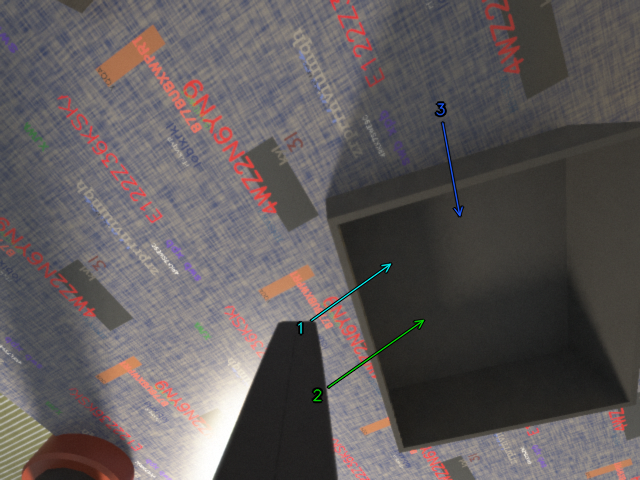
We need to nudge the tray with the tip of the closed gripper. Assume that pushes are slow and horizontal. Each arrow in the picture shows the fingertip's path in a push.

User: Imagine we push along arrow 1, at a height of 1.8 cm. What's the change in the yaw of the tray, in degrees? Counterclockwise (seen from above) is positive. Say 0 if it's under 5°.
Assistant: -15
